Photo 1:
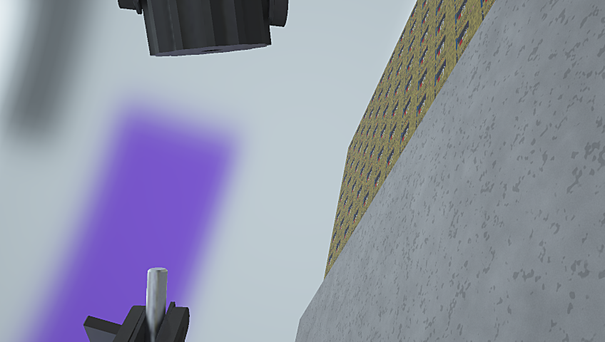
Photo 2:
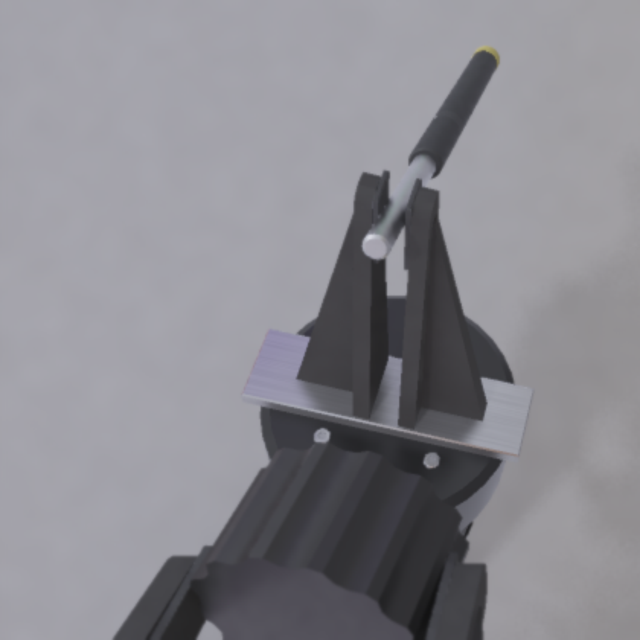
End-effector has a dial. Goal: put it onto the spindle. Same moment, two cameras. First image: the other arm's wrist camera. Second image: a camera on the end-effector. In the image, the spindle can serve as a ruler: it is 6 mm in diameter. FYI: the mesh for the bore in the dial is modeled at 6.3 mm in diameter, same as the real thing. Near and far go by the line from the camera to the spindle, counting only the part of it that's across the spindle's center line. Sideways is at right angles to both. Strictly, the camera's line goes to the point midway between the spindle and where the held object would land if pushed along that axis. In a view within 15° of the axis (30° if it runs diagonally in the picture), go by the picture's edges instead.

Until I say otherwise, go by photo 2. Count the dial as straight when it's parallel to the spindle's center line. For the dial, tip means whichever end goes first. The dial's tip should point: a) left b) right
a
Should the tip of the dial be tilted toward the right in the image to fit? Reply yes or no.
no
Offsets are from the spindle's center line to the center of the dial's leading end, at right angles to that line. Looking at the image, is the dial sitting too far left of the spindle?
No
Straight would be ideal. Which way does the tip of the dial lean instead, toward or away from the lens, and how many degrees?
Toward the lens, 17°
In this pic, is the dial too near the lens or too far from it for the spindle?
Too far
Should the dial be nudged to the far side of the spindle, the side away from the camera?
No
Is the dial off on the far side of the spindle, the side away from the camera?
Yes
